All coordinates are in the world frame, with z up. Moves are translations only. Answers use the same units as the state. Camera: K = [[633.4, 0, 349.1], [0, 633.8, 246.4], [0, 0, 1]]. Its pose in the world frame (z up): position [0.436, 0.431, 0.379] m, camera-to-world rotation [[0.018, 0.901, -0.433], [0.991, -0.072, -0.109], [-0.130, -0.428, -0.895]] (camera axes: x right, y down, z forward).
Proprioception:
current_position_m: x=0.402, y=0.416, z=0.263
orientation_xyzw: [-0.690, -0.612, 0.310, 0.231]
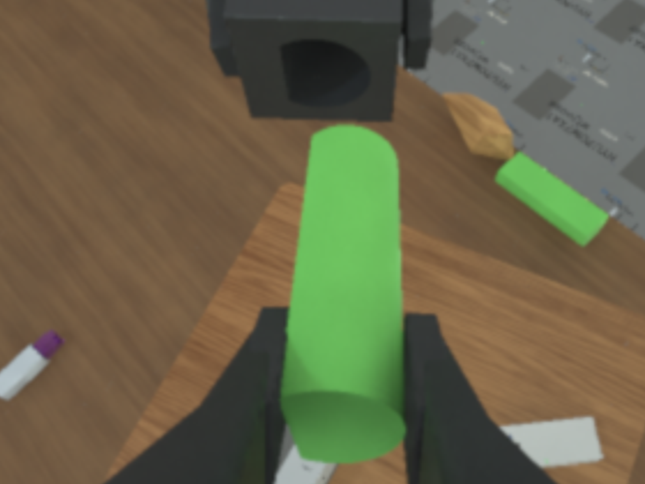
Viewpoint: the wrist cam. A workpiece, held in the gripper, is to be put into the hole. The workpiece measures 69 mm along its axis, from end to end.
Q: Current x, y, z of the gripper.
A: x=0.402, y=0.416, z=0.263

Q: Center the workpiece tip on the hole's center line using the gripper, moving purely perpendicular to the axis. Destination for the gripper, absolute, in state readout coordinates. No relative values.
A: x=0.401, y=0.407, z=0.264

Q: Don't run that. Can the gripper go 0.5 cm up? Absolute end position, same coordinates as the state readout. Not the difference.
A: x=0.402, y=0.416, z=0.268
